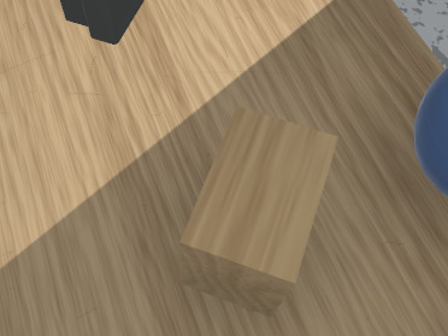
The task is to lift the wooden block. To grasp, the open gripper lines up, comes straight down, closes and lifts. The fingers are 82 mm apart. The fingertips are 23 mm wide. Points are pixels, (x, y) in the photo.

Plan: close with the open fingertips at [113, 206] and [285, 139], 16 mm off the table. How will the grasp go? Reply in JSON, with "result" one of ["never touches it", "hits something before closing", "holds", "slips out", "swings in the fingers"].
{"result": "slips out"}
